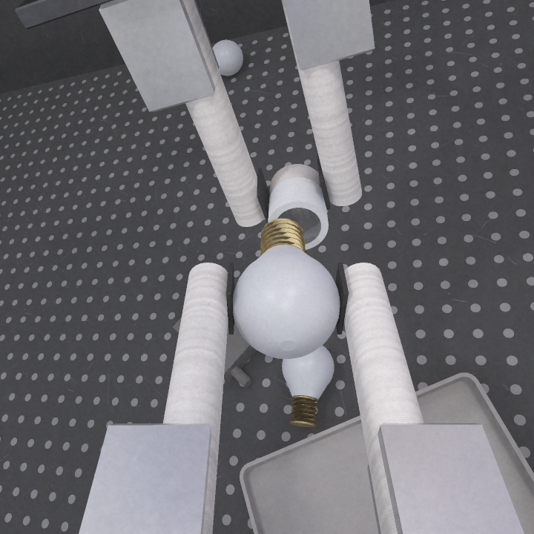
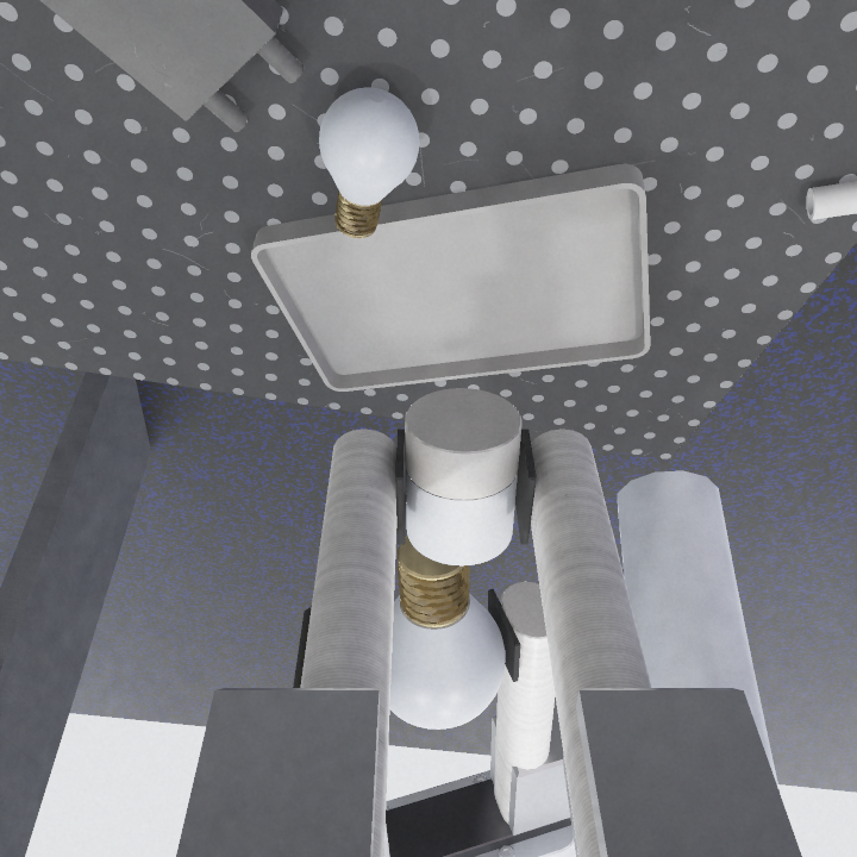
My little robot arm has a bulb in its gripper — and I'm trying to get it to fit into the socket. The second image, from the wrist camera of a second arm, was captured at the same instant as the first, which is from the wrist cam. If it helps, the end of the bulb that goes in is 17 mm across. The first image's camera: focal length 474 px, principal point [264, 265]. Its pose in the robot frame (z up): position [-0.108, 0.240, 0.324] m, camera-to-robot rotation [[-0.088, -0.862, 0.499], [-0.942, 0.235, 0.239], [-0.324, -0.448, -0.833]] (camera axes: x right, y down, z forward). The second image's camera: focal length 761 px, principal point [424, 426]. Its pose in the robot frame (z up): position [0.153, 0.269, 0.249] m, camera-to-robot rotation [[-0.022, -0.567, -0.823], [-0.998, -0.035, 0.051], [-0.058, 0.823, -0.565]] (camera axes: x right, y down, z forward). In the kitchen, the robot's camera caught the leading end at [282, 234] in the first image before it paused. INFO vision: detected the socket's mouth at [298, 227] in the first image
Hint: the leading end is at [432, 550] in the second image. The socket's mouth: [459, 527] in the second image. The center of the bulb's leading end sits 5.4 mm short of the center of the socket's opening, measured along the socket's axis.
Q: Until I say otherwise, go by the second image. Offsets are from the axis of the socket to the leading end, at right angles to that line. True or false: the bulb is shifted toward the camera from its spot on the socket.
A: True

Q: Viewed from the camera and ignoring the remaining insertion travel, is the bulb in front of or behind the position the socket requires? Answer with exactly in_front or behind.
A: in_front
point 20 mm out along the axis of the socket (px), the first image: [299, 259]

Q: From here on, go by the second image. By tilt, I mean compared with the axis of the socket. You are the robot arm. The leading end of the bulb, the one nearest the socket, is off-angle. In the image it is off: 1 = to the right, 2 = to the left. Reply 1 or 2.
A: 2

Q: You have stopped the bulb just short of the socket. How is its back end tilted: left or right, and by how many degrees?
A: Right, 2°
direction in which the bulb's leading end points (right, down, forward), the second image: [-0.03, -0.81, -0.58]
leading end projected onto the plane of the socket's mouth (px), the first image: [282, 226]
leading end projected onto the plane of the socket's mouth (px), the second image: [433, 533]
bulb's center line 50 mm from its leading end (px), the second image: [438, 685]

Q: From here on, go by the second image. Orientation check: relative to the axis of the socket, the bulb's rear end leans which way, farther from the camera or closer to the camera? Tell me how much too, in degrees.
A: farther, 1°

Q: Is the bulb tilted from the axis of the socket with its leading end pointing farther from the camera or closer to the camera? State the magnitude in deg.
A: closer, 1°
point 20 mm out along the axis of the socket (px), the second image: [457, 590]
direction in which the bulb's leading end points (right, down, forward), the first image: [0.00, -0.65, 0.76]

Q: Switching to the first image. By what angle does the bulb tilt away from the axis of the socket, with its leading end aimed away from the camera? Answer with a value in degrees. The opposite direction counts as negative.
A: -1
